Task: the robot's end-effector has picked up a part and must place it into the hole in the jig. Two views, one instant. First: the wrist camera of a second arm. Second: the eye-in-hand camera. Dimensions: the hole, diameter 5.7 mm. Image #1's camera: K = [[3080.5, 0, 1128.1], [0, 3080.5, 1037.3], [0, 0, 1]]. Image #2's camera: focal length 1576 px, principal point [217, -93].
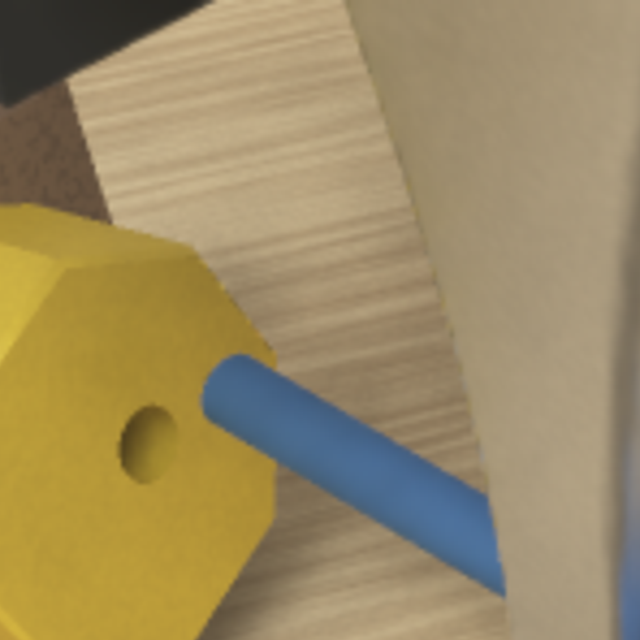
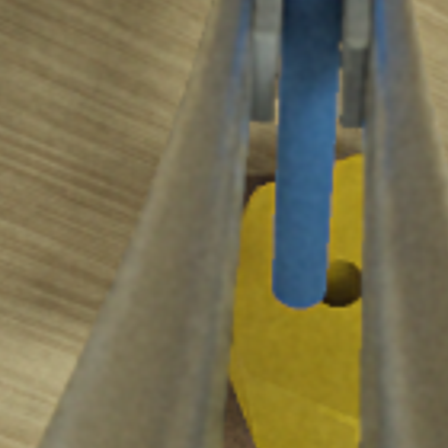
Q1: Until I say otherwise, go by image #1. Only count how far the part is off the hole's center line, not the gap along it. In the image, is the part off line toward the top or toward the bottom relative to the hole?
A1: Toward the top

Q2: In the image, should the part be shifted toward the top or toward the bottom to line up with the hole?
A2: Toward the bottom

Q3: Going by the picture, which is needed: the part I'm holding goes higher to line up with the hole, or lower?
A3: lower

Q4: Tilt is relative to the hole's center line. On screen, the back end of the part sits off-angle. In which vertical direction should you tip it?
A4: Up

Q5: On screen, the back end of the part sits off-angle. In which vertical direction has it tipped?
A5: Down

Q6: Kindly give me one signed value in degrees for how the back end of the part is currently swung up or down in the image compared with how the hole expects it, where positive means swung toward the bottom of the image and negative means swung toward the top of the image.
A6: +12.5°

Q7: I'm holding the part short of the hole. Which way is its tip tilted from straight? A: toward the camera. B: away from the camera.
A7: A
